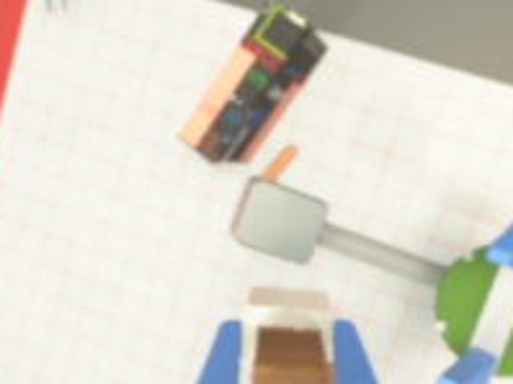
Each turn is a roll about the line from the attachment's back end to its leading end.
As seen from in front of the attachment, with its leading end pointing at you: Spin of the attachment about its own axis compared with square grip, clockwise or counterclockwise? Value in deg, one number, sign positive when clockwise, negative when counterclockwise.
-5
